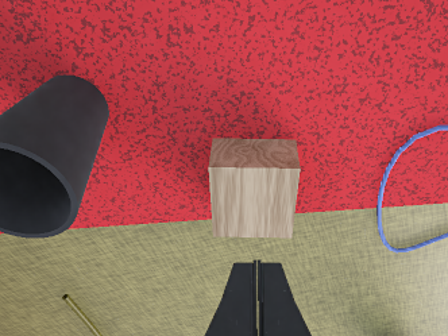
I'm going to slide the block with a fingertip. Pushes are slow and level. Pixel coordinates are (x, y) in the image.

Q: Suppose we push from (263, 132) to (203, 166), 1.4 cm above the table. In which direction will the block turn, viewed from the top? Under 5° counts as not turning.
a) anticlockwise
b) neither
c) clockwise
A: a
